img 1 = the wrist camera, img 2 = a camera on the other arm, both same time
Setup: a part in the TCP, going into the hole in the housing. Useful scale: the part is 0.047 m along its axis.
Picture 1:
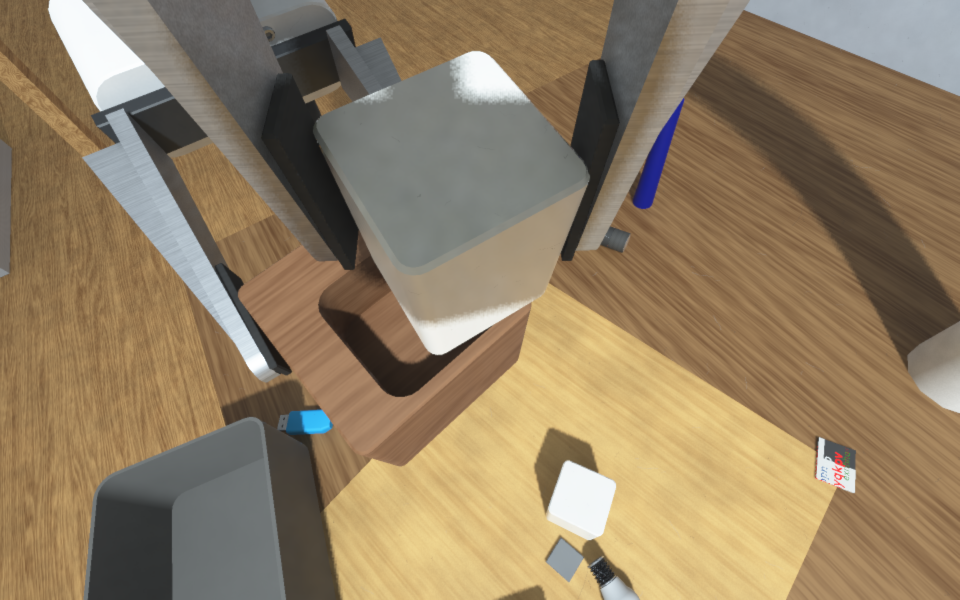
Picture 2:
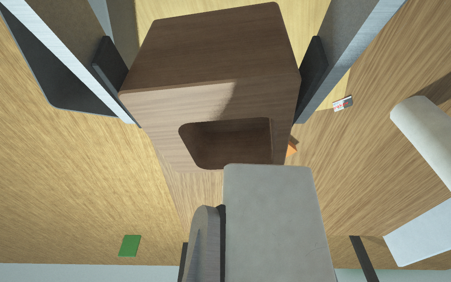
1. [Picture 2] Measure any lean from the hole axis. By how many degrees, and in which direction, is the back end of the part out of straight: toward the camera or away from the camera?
3°, away from the camera
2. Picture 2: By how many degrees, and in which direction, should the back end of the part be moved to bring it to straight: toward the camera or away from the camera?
3°, toward the camera
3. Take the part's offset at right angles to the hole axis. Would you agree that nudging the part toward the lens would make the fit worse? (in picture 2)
No
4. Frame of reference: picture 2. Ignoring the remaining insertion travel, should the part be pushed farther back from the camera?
No.
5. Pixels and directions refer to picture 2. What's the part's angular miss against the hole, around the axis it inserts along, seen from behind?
11 degrees clockwise
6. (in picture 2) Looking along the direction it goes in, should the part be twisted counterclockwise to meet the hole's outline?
Yes.
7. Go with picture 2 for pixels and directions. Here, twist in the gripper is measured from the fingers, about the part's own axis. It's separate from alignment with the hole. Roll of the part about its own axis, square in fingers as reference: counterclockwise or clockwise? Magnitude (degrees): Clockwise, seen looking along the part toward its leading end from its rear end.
30° counterclockwise
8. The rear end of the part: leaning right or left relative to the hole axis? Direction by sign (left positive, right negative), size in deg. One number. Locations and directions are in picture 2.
0
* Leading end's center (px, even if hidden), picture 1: (458, 271)
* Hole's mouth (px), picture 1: (410, 304)
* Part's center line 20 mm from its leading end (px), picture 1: (455, 232)
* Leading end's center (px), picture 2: (260, 179)
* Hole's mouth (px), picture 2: (230, 148)
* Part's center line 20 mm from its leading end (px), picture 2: (264, 225)
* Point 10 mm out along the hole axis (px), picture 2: (230, 167)
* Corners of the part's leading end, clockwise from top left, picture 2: (226, 162), (311, 166), (285, 192), (223, 190)
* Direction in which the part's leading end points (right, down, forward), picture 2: [0.02, -0.85, 0.53]
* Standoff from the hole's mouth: 13.6 mm
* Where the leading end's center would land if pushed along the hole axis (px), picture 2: (258, 155)
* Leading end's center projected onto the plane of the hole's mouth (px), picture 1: (461, 293)
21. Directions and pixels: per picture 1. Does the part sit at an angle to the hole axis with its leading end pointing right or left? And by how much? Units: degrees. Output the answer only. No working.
1° left
